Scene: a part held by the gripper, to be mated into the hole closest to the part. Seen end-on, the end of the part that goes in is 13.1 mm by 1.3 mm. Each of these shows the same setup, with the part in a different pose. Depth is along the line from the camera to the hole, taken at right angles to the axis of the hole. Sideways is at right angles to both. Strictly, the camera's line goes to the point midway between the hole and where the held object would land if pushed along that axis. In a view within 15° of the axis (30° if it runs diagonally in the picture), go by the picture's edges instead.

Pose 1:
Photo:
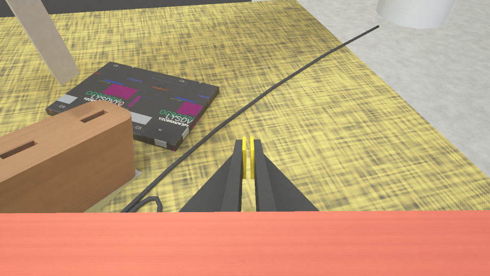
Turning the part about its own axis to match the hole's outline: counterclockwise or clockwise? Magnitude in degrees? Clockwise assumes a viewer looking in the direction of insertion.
clockwise, 5°
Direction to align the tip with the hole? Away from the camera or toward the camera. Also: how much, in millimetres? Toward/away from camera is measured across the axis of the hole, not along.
away, 0.7 mm
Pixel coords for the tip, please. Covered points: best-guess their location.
[70, 79]
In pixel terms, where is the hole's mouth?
[94, 115]
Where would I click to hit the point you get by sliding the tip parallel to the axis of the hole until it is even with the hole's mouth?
[77, 118]

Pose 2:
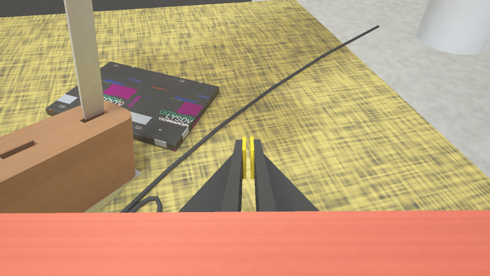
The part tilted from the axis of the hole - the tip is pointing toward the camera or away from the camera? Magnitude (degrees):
0°
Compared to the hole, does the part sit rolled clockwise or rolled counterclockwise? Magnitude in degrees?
0°
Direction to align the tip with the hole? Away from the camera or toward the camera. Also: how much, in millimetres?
0.0 mm
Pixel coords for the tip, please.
[94, 115]
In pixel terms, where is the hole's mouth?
[94, 115]
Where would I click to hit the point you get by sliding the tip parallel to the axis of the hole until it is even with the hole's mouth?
[94, 115]

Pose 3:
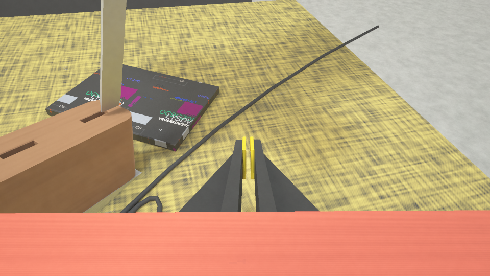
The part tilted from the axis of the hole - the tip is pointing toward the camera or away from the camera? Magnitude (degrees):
away, 8°
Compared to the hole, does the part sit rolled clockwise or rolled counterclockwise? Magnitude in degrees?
0°
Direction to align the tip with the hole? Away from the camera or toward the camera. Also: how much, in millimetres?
toward, 2.5 mm
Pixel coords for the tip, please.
[110, 108]
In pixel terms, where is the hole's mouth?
[94, 115]
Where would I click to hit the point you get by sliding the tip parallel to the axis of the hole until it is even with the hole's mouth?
[110, 112]

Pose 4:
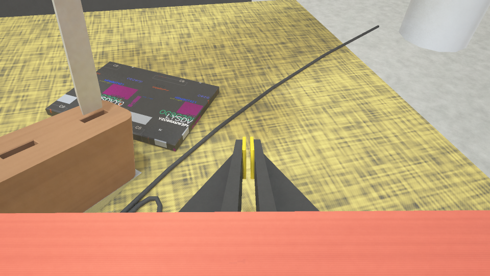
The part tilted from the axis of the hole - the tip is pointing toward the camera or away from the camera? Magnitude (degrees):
toward, 7°
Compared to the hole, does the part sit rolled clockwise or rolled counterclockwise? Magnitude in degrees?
0°
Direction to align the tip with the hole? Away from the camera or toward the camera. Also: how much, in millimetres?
away, 2.7 mm
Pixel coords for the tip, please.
[92, 111]
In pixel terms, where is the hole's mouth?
[94, 115]
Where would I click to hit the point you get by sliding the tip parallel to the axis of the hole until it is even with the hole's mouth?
[93, 118]
